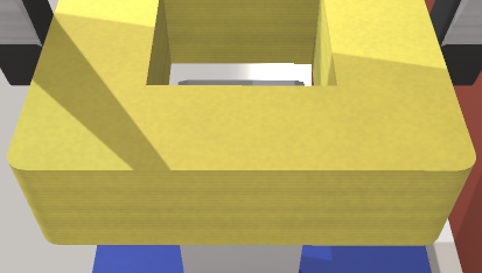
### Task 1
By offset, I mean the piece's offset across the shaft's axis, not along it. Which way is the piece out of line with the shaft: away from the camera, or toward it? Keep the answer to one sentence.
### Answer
It is out of line away from the camera.

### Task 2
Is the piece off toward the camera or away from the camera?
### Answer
away from the camera
